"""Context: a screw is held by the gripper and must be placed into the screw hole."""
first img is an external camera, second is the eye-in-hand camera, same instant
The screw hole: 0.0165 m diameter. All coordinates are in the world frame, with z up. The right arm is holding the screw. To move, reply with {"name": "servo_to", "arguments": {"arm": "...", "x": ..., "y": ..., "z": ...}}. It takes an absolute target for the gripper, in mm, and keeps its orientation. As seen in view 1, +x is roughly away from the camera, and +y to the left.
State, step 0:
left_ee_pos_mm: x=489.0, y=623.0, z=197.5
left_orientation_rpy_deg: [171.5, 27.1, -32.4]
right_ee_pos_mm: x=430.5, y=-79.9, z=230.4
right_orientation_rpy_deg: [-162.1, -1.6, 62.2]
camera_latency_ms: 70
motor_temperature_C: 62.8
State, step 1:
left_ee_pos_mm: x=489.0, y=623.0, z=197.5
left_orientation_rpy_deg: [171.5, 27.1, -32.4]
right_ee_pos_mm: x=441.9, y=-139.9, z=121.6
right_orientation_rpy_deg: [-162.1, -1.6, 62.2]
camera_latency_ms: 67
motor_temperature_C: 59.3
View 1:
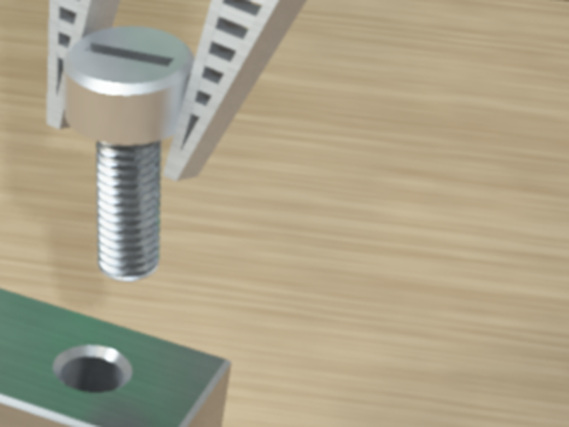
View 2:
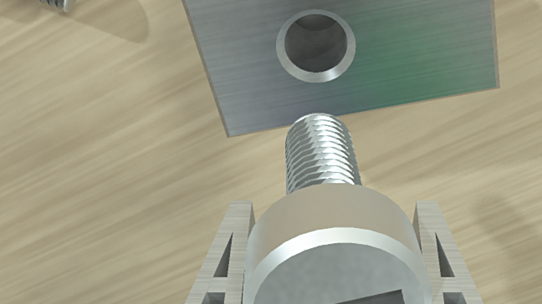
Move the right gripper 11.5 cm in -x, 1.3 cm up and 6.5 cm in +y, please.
{"name": "servo_to", "arguments": {"arm": "right", "x": 326.9, "y": -74.9, "z": 134.6}}
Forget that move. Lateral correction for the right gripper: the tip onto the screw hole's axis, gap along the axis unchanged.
{"name": "servo_to", "arguments": {"arm": "right", "x": 430.4, "y": -134.1, "z": 121.6}}
